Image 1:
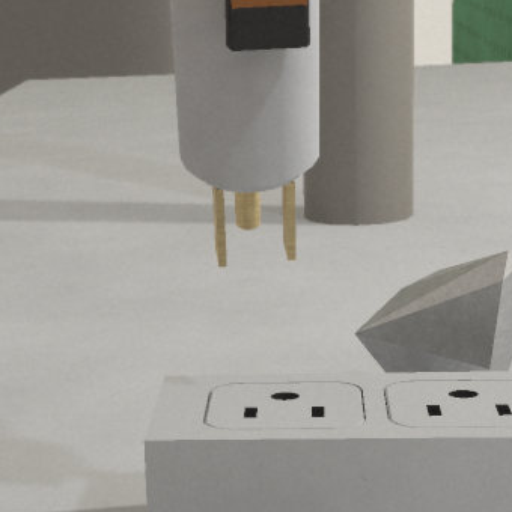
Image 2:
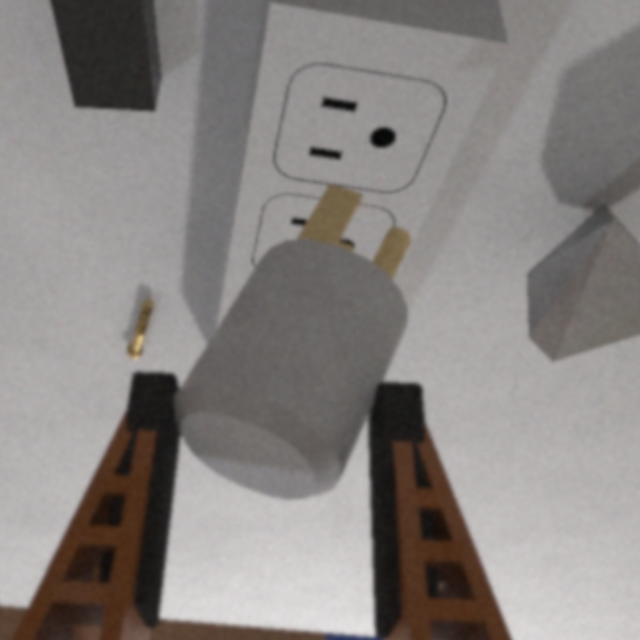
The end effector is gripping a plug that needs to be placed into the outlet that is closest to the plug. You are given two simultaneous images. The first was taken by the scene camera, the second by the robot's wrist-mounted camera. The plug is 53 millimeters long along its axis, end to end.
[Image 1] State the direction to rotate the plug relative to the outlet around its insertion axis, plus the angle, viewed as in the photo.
clockwise, 8.2°

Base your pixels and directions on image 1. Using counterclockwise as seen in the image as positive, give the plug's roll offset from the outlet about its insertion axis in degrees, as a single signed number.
8.2

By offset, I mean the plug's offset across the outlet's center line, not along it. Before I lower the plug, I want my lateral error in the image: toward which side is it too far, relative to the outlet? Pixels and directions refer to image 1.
The left.

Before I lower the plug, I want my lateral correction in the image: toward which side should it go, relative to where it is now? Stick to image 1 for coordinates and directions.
The right.

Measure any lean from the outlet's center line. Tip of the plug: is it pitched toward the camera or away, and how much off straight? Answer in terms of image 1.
Away, 21.7°
